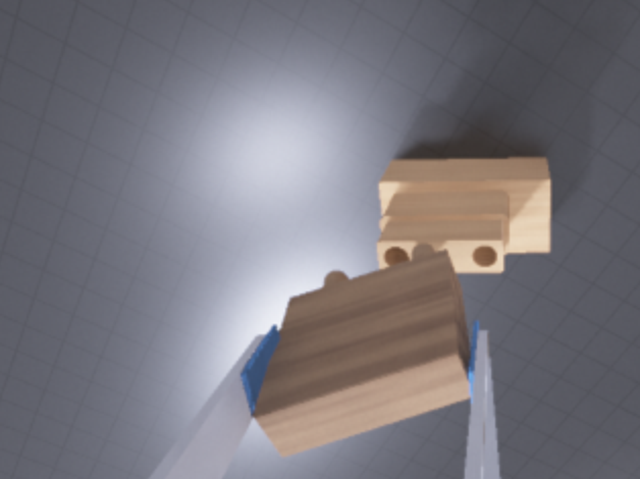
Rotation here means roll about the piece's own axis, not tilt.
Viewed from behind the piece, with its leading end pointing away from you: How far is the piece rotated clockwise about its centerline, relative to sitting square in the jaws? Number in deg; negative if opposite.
-13
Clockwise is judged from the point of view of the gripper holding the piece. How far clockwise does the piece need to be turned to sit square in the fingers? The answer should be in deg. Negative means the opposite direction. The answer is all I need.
13
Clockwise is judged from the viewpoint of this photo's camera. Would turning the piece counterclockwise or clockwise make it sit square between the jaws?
Clockwise
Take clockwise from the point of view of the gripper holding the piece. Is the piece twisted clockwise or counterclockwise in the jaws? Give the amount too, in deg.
Counterclockwise, 13 degrees
